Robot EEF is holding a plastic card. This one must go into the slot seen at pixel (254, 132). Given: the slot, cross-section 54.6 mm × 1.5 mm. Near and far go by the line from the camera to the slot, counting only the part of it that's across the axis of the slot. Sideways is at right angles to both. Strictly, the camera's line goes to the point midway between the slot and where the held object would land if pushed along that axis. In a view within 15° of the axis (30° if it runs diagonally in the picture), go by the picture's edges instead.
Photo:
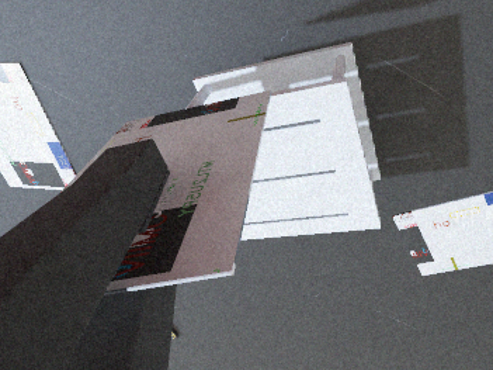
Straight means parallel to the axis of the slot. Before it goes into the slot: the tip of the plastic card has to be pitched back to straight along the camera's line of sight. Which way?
Toward the lens

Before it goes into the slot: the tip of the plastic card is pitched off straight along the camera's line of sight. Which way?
Away from the lens

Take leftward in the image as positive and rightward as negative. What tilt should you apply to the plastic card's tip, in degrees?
-3°

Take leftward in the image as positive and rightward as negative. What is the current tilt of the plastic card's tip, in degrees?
3°

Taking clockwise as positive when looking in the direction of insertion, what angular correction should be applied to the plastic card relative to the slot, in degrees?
-3°

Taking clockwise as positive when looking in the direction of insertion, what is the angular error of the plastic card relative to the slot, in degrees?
3°

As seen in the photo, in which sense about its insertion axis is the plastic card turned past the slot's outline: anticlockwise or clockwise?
clockwise

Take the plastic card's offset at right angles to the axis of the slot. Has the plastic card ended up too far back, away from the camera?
No

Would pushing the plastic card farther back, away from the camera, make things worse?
No

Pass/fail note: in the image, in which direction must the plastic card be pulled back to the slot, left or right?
Right

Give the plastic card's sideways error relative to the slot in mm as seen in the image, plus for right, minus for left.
-22.8 mm
